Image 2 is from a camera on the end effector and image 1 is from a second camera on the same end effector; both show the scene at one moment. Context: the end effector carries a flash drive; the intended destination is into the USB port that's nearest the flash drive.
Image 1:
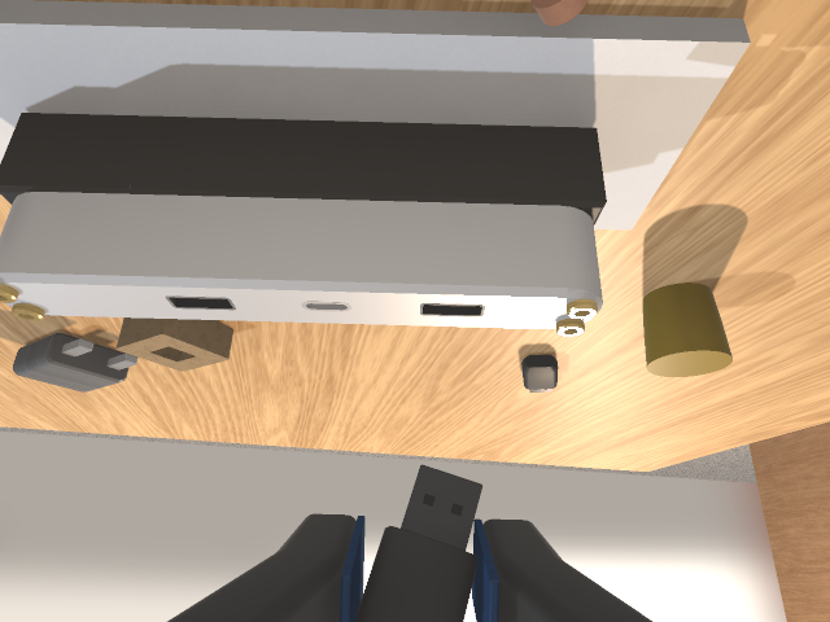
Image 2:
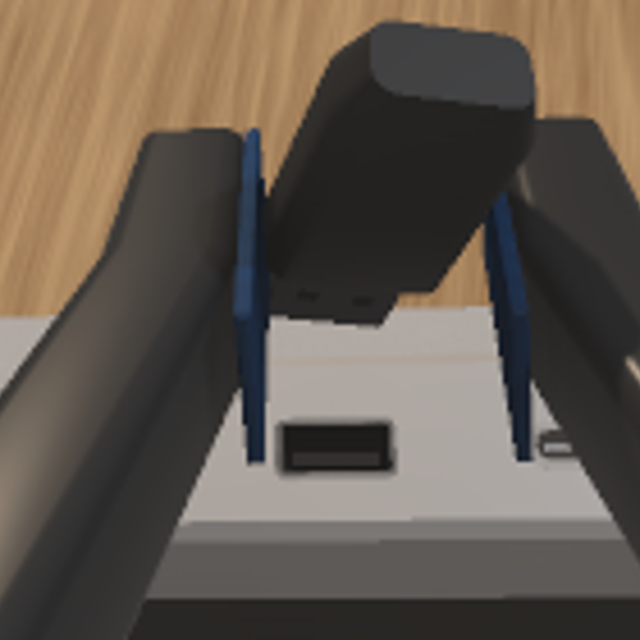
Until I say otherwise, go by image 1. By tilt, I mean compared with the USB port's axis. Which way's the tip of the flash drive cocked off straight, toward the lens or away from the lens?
Away
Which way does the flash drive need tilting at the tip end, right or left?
Left
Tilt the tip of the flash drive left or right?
Left
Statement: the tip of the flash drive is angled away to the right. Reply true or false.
true
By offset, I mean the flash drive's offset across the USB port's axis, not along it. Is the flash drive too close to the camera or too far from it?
Too far
